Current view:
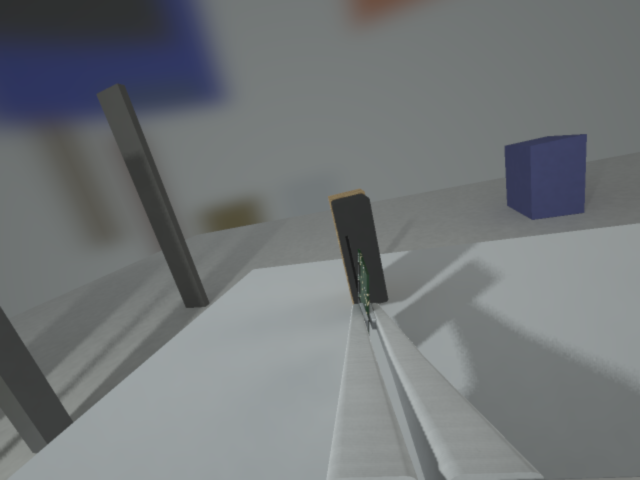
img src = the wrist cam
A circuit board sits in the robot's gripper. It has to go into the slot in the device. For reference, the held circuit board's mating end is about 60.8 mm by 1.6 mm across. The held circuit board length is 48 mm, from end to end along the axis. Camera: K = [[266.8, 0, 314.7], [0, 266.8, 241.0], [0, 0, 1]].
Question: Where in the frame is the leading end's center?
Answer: x=359, y=285
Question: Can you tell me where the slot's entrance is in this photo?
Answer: x=353, y=268
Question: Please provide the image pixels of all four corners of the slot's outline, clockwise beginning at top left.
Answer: x=345, y=236, x=348, y=236, x=361, y=298, x=359, y=298
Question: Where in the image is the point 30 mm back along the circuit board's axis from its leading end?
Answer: x=364, y=305
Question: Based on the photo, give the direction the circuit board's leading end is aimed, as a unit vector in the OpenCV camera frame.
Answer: [0.05, -0.28, 0.96]
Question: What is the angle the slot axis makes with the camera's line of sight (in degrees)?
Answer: 23°
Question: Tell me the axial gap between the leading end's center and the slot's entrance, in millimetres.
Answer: 32.3 mm
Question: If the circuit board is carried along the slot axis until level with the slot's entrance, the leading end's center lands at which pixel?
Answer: x=353, y=270
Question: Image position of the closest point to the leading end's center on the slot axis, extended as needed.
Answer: x=359, y=283
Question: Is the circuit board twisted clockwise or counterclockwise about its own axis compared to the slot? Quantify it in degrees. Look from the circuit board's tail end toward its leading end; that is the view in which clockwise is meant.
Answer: Clockwise, 10°
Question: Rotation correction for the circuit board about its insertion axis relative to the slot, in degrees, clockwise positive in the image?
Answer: -10
